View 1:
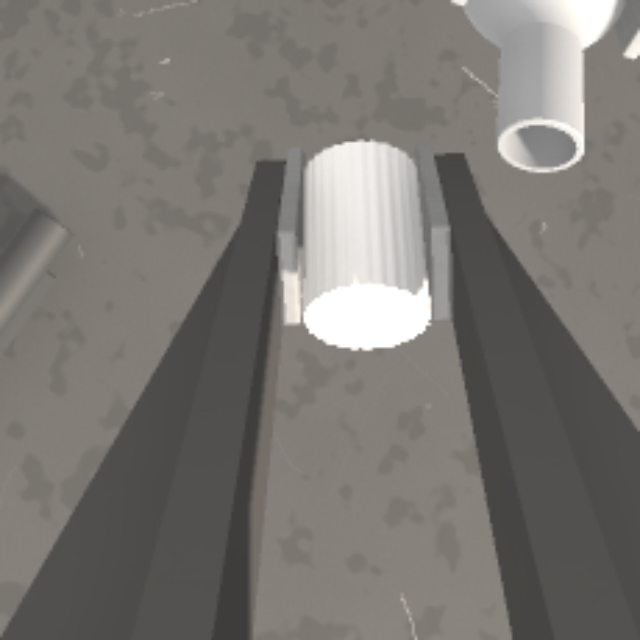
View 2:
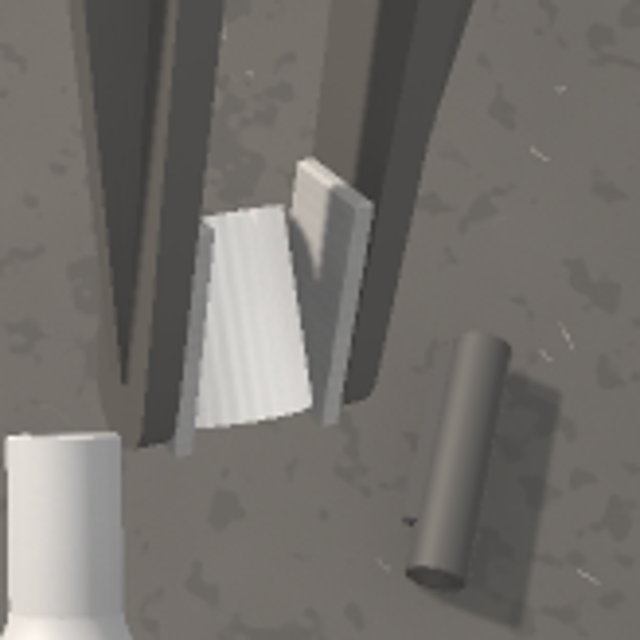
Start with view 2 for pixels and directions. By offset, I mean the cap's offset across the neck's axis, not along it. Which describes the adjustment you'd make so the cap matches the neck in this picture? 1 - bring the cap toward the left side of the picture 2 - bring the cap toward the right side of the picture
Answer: 1

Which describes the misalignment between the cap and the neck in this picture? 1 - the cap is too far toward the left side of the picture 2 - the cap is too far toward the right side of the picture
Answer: 2

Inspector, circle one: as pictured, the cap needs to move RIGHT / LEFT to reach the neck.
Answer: Left

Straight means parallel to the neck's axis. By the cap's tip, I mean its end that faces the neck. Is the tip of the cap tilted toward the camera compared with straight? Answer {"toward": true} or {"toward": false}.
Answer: {"toward": false}

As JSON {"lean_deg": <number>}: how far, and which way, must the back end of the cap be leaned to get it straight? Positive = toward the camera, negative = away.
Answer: {"lean_deg": -5.0}

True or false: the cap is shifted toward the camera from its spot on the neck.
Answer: False

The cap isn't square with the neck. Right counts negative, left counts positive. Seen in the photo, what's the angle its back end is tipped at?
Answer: 8.3°

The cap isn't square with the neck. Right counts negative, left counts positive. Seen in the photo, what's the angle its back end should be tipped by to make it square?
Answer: -8.3°

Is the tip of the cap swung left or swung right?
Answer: It's swung right.
